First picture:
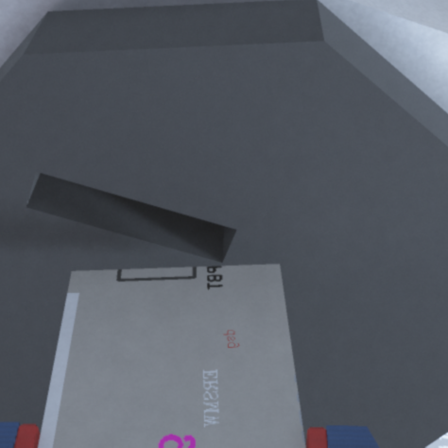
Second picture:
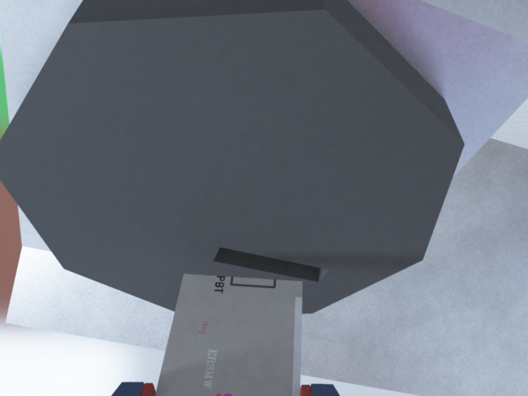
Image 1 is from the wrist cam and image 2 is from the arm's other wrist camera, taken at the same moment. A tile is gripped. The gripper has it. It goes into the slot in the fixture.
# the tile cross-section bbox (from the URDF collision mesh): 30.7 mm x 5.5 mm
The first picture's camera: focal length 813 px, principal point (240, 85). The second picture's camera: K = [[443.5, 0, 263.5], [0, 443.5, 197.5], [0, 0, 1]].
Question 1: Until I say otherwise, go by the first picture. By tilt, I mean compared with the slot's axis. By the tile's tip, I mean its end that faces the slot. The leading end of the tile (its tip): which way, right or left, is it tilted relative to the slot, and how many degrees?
Left, 4°

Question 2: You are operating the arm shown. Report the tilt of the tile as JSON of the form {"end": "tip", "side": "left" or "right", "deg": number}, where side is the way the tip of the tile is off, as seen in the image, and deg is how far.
{"end": "tip", "side": "left", "deg": 4}

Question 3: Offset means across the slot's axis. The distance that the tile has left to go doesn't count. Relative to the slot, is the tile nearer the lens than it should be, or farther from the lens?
Farther

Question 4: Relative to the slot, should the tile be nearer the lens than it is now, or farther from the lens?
Nearer

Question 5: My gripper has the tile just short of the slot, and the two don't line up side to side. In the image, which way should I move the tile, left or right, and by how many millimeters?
Left, 8.3 mm

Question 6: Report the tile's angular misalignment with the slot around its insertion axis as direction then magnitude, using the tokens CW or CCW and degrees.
CCW 19

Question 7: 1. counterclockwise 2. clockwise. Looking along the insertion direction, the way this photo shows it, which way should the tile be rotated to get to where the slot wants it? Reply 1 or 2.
2

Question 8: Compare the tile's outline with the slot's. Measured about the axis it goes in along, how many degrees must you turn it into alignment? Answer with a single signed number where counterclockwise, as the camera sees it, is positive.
-19 degrees
